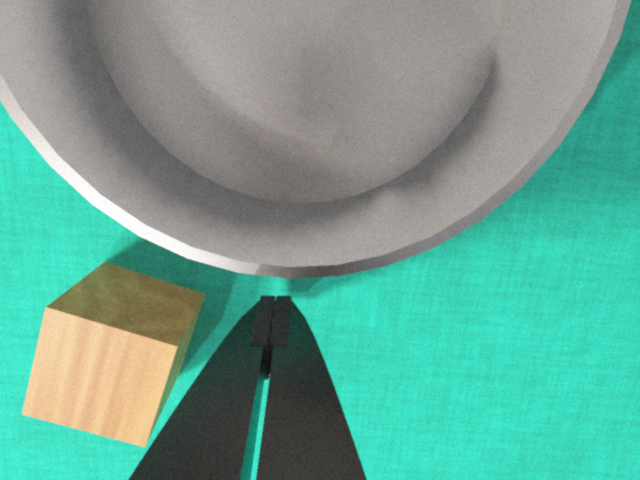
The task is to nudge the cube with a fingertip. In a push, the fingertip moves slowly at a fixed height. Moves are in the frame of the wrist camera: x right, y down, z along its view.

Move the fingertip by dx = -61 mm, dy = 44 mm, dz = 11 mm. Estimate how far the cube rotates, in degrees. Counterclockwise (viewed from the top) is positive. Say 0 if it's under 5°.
-30
